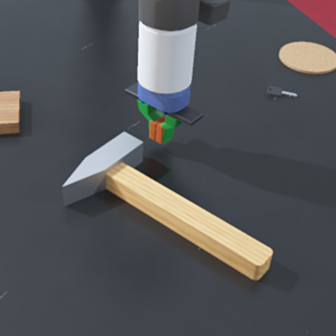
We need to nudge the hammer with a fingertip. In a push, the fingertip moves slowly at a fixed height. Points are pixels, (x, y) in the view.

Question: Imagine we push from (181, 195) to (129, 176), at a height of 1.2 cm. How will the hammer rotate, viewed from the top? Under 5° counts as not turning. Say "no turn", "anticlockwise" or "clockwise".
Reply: clockwise
